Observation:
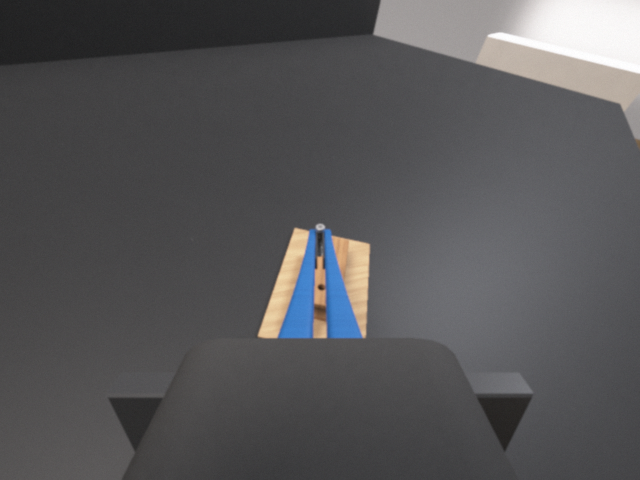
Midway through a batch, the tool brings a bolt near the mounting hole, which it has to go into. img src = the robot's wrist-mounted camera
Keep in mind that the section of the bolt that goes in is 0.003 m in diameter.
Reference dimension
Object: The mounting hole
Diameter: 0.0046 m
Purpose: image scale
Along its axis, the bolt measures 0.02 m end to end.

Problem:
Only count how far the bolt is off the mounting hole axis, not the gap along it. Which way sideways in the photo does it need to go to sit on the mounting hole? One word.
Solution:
right
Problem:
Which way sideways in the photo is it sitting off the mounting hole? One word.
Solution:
left
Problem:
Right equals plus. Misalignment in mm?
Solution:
-5.0 mm
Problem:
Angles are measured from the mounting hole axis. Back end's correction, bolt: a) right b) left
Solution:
a
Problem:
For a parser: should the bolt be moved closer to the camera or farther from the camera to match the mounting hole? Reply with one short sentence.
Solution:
It should be moved closer to the camera.
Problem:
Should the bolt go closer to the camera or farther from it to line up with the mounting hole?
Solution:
Closer
